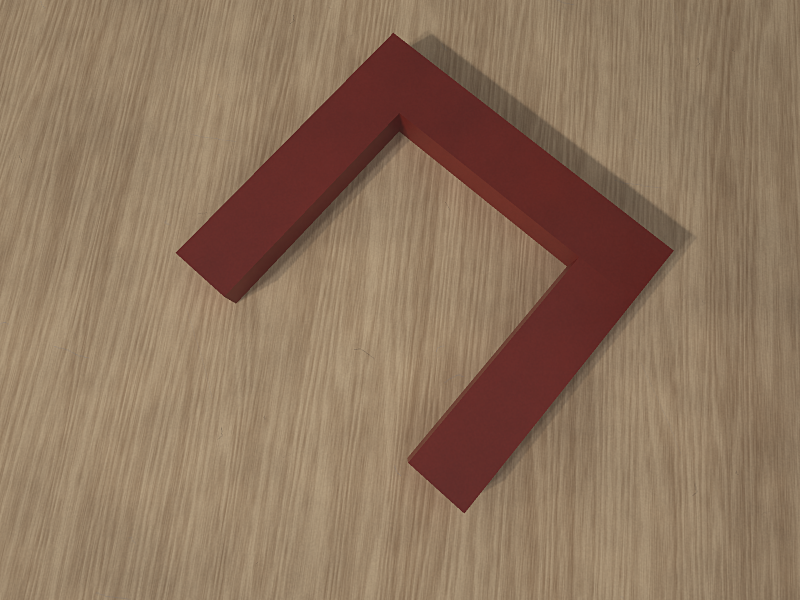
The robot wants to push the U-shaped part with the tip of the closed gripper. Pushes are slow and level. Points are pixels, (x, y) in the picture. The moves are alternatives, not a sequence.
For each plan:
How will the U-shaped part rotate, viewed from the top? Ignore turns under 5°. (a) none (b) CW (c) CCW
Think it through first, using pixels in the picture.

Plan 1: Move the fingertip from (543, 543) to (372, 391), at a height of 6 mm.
Center of mass: (446, 232)
Looking along the push, its line passes 69 mm left of the center of mass.
Pushing on the left turns it clockwise.
Answer: b

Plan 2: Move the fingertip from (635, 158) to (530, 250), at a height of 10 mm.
Center of mass: (446, 232)
Looking along the push, its line passes 29 mm left of the center of mass.
Pushing on the left turns it clockwise.
Answer: b

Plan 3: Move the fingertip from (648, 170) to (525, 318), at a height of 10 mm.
Center of mass: (446, 232)
Looking along the push, its line passes 47 mm left of the center of mass.
Pushing on the left turns it clockwise.
Answer: b

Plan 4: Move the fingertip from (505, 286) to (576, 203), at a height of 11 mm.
Center of mass: (446, 232)
Looking along the push, its line passes 33 mm right of the center of mass.
Pushing on the right turns it counterclockwise.
Answer: c
